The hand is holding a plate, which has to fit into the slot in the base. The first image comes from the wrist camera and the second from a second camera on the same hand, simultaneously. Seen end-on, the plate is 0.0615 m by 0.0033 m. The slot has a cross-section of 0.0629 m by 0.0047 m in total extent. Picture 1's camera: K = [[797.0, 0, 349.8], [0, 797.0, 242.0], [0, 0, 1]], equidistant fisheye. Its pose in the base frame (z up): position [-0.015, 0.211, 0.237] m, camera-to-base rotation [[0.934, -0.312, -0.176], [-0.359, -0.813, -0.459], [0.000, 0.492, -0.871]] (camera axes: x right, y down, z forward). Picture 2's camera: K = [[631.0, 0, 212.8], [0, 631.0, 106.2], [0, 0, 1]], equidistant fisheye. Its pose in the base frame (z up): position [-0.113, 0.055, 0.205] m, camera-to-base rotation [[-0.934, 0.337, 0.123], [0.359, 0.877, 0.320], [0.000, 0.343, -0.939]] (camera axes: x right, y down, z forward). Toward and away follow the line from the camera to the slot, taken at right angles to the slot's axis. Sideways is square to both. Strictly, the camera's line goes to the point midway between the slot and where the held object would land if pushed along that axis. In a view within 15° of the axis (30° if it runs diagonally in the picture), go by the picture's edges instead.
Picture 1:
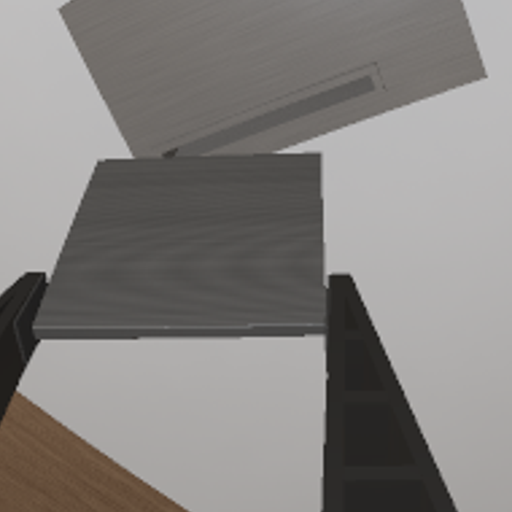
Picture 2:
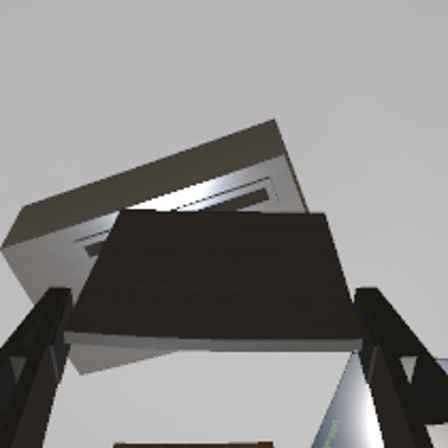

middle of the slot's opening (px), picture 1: (265, 121)
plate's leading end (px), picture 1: (208, 160)
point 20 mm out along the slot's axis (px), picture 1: (257, 150)
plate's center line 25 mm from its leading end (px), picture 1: (197, 212)
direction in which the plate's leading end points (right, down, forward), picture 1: [-0.05, -0.59, 0.80]
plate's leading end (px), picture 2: (222, 215)
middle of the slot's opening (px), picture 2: (173, 224)
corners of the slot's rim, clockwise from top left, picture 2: (83, 246), (265, 187), (270, 199), (89, 257)
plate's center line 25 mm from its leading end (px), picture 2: (219, 252)
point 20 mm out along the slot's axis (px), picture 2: (170, 259)
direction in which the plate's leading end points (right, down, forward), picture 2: [0.05, -0.22, 0.97]
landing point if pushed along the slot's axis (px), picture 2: (222, 202)
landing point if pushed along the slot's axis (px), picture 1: (212, 148)

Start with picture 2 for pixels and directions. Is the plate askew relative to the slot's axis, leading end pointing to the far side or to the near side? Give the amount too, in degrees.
7° to the far side

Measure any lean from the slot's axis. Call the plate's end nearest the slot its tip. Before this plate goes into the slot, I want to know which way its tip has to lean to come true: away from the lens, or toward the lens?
Toward the lens

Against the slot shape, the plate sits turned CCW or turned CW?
CW

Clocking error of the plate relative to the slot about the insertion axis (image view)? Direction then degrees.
CW 21 deg

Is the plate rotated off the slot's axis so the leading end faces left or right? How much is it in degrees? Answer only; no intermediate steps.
3° right

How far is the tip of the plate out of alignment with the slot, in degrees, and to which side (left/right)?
3 degrees, right

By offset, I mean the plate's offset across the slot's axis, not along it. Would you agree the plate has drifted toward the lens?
Yes

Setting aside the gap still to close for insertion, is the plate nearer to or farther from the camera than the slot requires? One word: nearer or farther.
nearer

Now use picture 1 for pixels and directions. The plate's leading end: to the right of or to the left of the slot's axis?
left

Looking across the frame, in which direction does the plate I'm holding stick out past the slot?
To the left.
